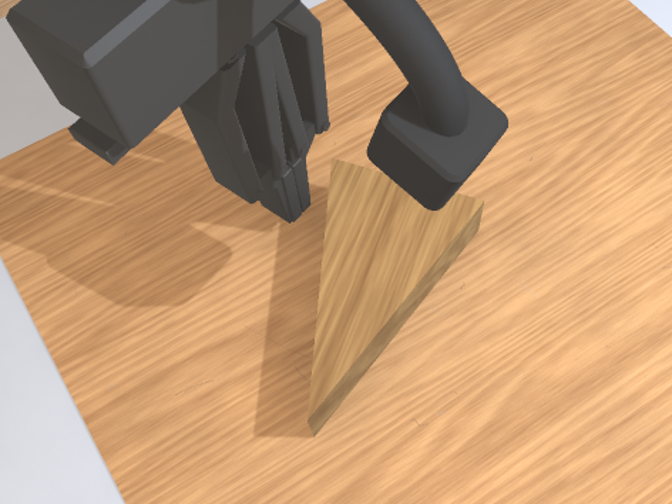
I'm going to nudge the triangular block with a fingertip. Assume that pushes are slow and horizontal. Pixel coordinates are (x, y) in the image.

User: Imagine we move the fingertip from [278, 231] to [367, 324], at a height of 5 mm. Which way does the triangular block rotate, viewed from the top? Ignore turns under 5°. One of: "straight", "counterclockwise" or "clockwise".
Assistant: counterclockwise
